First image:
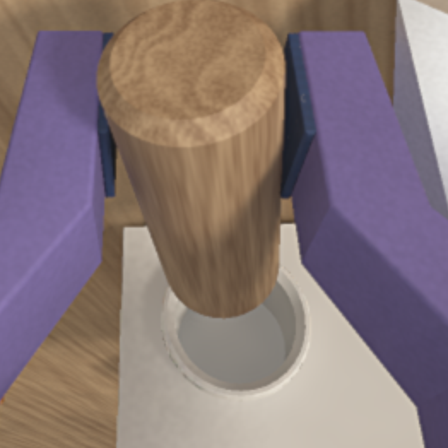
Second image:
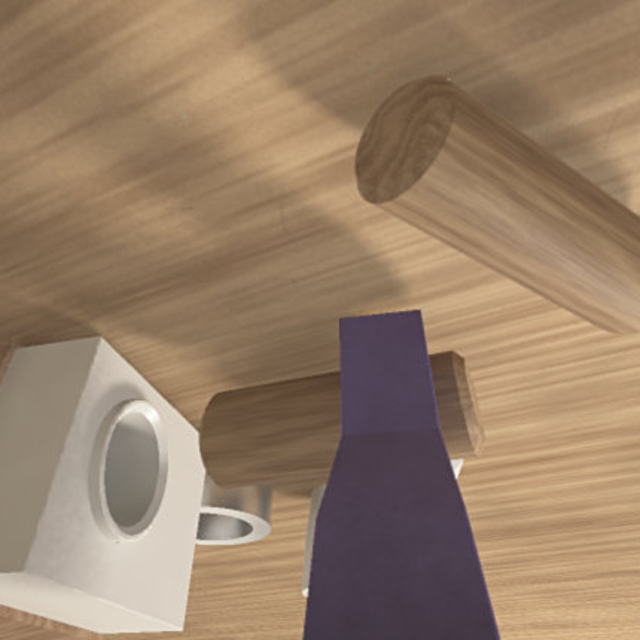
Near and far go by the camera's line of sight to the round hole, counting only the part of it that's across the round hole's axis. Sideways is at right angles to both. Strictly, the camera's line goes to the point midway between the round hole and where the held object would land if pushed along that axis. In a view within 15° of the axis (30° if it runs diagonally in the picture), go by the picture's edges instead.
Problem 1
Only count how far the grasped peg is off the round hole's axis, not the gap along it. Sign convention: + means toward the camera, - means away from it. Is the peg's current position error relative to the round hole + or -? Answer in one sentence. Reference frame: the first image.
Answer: The error is -.
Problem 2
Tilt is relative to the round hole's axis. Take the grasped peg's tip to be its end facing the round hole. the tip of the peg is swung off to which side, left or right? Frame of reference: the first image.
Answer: right
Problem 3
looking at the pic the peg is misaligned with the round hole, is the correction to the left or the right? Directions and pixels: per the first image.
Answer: to the right
